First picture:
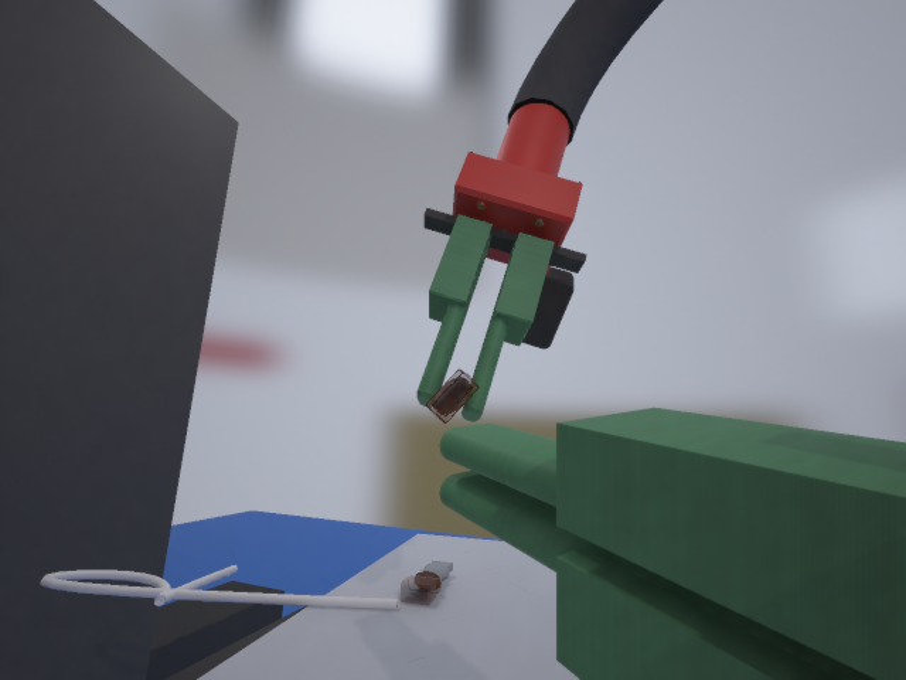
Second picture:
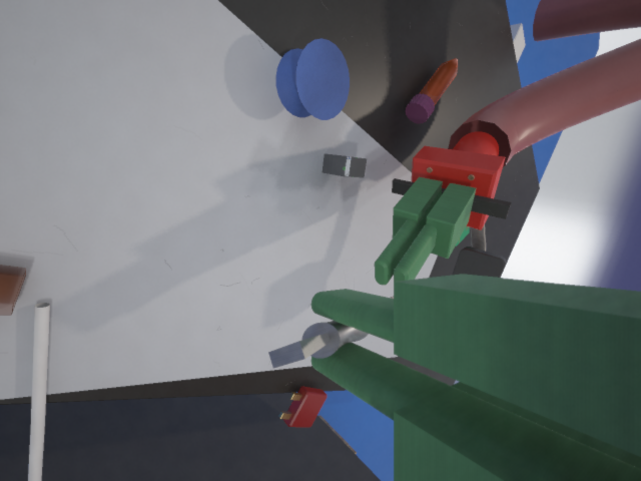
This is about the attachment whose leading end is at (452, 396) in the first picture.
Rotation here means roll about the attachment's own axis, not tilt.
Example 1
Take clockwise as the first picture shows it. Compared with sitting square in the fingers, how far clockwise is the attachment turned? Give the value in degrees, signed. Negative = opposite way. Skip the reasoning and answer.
25.5
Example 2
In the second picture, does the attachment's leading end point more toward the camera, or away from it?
Away
